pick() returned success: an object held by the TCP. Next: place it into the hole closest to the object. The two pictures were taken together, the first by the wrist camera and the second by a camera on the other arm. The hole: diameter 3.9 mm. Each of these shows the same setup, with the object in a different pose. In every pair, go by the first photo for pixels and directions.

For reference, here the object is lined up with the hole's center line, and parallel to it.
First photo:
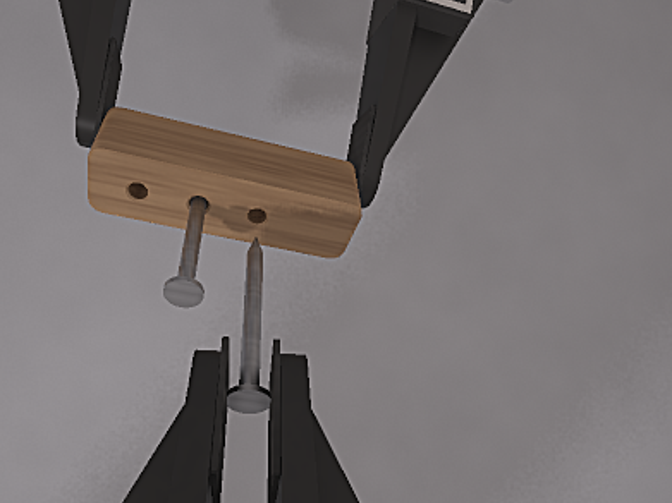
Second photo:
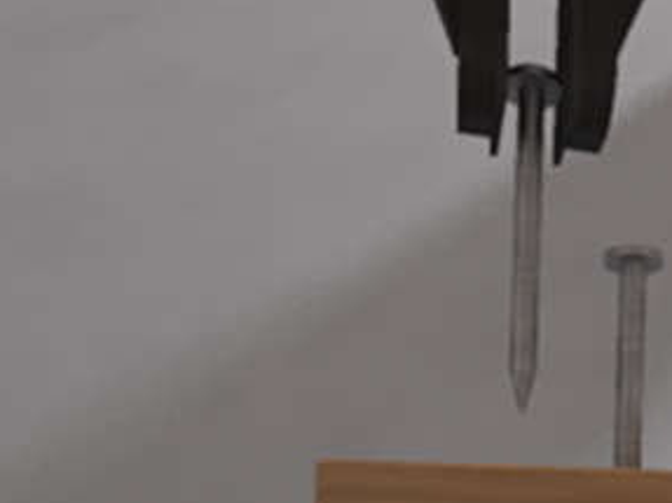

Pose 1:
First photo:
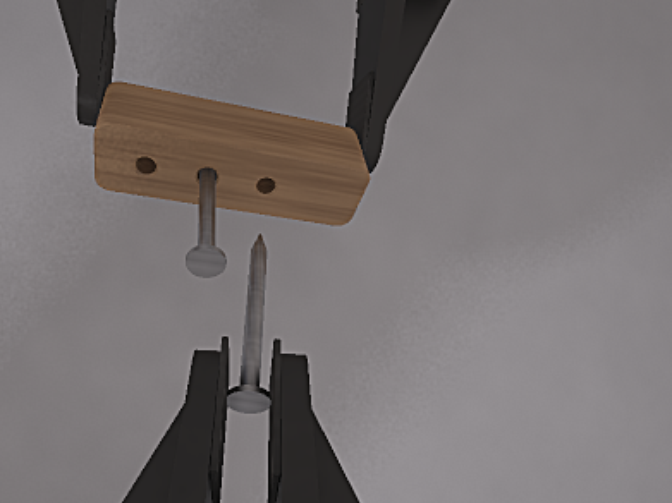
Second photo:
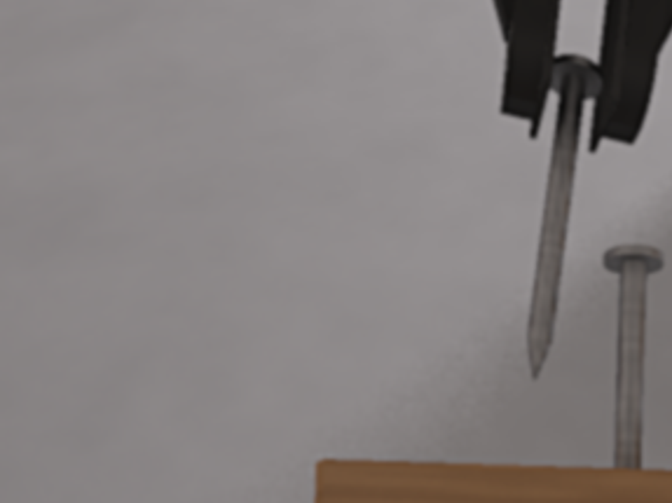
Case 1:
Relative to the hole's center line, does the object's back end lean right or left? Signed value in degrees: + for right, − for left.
-6
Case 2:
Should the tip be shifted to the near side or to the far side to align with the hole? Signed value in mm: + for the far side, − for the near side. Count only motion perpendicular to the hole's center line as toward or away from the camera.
-3.0
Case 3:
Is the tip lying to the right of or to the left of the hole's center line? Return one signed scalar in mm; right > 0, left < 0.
-2.1
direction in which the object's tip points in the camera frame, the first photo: [0.04, -0.77, 0.63]
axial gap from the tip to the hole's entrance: 10.9 mm
